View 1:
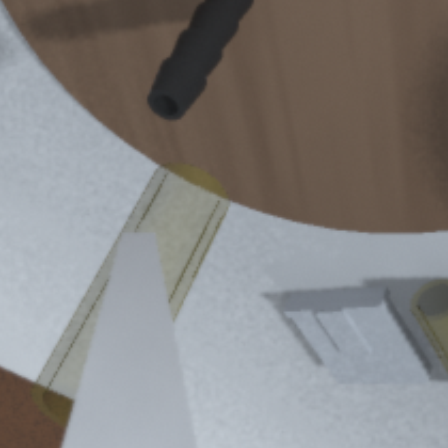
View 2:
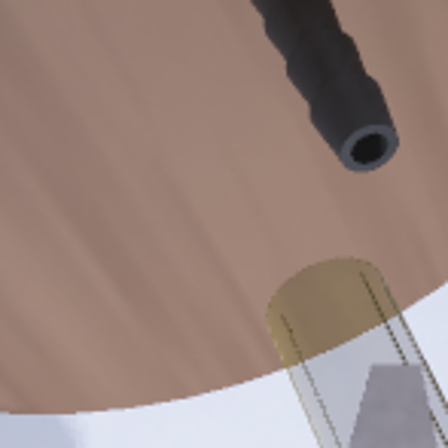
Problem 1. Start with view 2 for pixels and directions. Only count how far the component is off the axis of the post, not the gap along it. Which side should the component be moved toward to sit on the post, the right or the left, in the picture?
right

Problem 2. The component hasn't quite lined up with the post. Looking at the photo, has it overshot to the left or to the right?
It has overshot to the left.

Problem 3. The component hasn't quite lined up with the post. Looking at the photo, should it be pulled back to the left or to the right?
It should be pulled back to the right.
